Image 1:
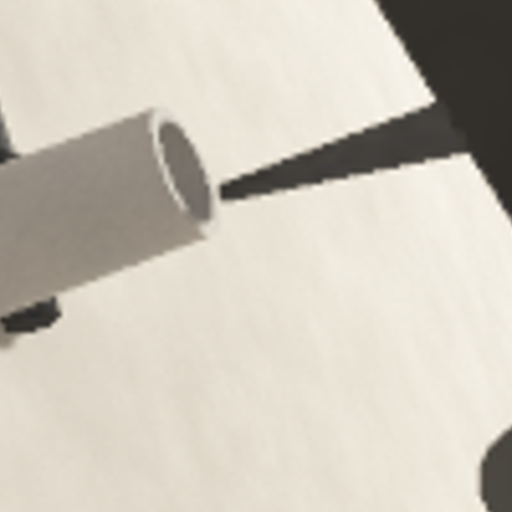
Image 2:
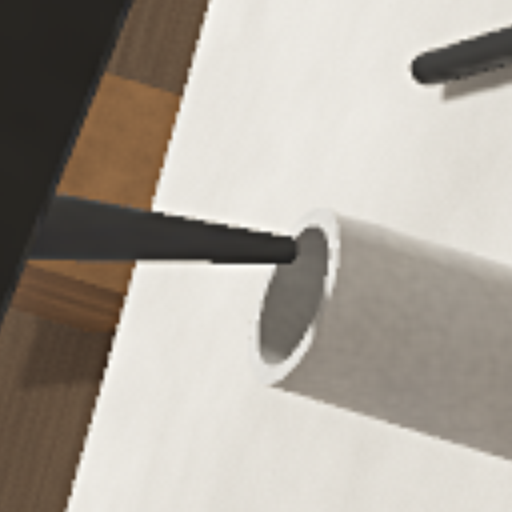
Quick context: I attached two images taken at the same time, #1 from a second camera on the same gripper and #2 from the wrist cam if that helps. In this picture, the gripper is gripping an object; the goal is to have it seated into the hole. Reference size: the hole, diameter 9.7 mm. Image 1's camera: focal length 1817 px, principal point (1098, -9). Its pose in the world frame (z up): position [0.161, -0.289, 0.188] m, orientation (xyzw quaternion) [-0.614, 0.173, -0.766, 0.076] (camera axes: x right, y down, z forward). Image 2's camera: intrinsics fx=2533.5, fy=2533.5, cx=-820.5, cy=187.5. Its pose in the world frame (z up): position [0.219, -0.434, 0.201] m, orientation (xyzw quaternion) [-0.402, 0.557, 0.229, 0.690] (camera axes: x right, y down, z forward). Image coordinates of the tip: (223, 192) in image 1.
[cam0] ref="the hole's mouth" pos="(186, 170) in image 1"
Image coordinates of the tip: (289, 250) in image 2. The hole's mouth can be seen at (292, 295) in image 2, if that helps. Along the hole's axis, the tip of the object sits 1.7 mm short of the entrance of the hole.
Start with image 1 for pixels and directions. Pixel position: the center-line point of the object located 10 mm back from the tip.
(327, 162)
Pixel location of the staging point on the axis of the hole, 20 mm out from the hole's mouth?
(412, 86)
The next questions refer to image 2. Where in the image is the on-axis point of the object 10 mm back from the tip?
(147, 236)
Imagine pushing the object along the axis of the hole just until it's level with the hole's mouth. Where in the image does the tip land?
(315, 258)
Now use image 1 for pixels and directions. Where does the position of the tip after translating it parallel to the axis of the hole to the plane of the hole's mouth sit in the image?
(203, 200)
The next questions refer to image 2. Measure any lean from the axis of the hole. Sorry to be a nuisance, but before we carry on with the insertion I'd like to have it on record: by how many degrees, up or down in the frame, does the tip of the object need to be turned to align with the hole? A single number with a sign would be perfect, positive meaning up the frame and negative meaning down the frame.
-11°
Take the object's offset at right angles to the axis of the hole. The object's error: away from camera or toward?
Toward the camera.
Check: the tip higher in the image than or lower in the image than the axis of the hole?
Higher
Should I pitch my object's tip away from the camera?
No.
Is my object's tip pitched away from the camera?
Yes.
